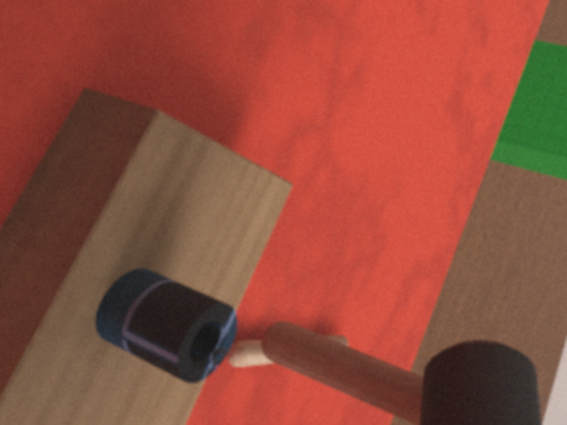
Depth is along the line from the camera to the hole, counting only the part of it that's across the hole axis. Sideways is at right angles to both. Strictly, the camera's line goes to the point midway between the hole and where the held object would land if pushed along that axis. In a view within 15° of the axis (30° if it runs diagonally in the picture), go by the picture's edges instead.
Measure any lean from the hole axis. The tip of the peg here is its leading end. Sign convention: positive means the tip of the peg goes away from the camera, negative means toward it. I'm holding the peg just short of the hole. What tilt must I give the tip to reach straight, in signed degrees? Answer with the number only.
3
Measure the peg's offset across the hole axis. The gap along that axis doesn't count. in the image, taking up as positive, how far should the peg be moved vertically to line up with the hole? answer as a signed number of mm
-4 mm
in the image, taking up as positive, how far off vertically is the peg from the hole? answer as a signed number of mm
+4 mm
